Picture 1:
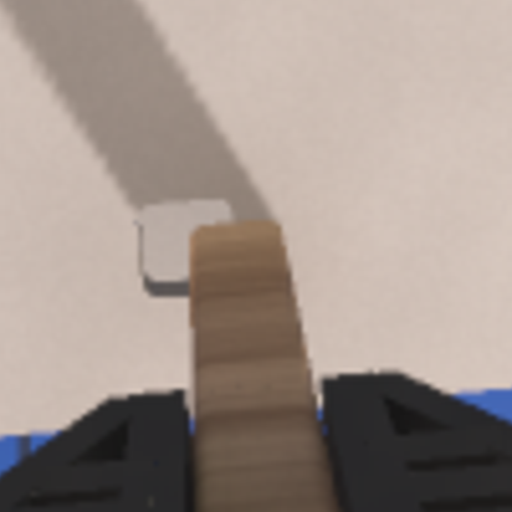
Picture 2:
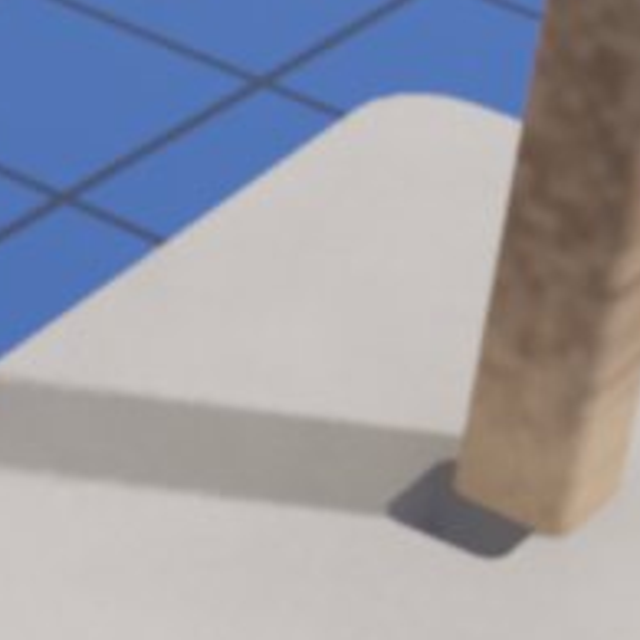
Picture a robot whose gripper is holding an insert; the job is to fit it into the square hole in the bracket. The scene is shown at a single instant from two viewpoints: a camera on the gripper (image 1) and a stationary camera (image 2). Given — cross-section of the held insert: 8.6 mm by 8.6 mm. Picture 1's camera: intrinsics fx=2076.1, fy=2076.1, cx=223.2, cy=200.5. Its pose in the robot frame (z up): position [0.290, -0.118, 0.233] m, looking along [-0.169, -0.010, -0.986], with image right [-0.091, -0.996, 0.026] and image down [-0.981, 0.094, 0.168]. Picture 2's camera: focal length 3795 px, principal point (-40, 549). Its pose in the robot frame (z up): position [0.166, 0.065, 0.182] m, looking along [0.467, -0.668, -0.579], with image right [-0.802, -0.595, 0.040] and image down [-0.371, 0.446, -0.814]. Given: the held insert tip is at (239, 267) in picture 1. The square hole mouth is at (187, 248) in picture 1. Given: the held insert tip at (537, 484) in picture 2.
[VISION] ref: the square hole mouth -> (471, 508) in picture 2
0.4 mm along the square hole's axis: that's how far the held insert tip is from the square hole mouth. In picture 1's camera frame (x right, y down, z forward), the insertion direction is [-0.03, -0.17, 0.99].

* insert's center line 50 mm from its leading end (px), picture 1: (258, 448)
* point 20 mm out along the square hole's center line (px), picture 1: (189, 294)
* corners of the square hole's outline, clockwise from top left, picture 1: (134, 206), (230, 196), (239, 290), (144, 299)
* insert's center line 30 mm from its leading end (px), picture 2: (620, 78)
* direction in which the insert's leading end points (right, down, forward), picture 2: [-0.07, 0.79, 0.61]
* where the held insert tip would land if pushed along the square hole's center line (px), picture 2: (536, 489)
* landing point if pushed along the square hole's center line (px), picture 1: (238, 266)
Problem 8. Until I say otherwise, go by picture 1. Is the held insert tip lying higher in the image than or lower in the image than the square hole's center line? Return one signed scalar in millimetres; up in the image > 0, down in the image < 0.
-2
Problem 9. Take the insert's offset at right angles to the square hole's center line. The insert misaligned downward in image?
Yes
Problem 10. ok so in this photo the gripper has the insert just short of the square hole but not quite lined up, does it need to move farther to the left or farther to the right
farther to the left
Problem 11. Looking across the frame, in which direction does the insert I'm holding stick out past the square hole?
To the right.
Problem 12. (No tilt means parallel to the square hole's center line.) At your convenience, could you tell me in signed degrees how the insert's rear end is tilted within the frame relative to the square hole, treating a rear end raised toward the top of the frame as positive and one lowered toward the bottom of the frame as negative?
-2.8°
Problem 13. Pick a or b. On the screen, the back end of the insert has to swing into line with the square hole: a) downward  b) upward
b
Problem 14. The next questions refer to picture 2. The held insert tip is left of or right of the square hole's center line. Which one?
right
